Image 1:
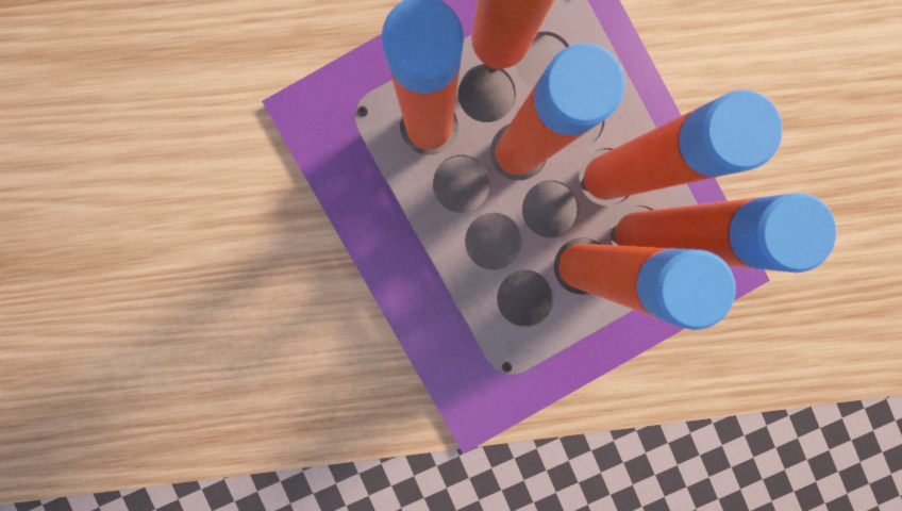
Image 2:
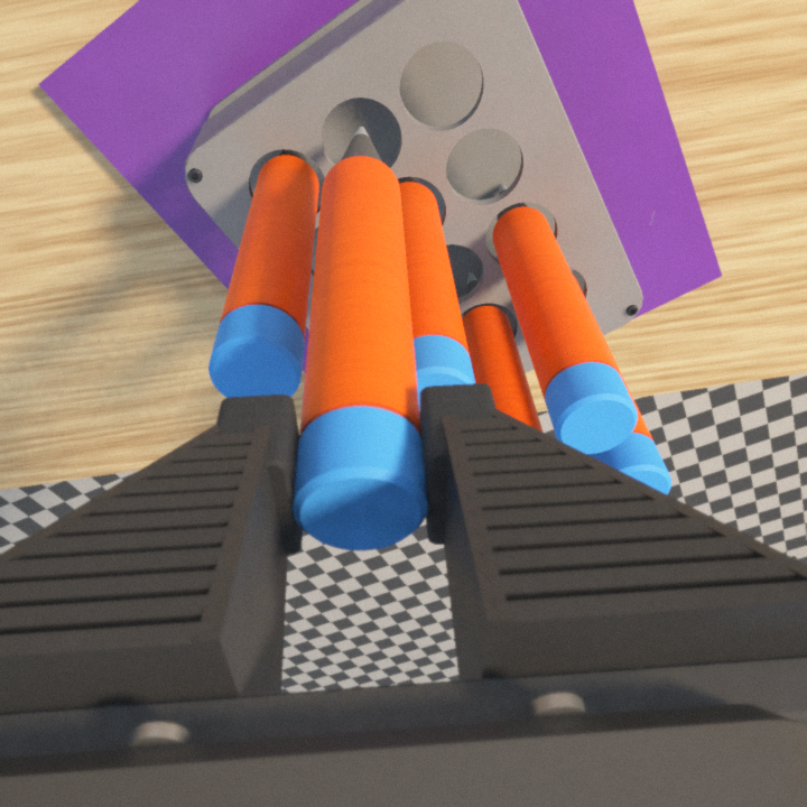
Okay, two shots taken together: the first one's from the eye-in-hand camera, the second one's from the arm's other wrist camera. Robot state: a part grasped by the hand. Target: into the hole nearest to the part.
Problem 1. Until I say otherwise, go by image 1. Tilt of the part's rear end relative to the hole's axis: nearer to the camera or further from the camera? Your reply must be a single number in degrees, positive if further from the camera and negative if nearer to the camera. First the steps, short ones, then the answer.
If it were straight, the part would be seen about 19° from end-on
It's seen about 16° from end-on
Its rear end leans 19 - 16 = 3° nearer to the camera, so its leading end points further from the camera
=> -3
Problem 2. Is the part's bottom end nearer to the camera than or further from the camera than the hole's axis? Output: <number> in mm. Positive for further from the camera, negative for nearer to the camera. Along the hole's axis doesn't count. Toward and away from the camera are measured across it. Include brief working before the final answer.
Image 1: leading end at (489, 71), hole at (486, 93)
Image 2: leading end at (361, 129), hole at (361, 140)
Let g be the gap along the axis, d the offset away from image 1's camera, and s the offset to the right in image 1
s ≈ -1.6 mm
In image 1 it looks 7.6 mm out along the axis: 0.29 g + 0.96 d + 0.01 s = 7.6
In image 2 it looks -2.6 mm out along the axis: 0.34 g - 0.91 d + 0.26 s = -2.6
Solving: g = 8.2 mm, d = 5.5 mm
=> 5.5
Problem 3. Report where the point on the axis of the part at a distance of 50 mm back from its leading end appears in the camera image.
(506, 23)
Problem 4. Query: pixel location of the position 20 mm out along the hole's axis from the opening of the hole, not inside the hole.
(492, 77)
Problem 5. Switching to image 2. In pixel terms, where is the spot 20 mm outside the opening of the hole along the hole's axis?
(362, 167)
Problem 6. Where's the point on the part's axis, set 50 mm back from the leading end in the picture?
(361, 221)
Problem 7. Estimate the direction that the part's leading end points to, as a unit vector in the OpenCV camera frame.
[-0.05, -0.70, 0.71]
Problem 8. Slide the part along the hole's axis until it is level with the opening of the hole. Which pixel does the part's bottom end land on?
(361, 119)
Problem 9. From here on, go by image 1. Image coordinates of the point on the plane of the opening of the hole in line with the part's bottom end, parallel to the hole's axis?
(487, 78)
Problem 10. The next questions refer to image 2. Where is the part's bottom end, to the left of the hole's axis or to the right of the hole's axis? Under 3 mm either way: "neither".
neither
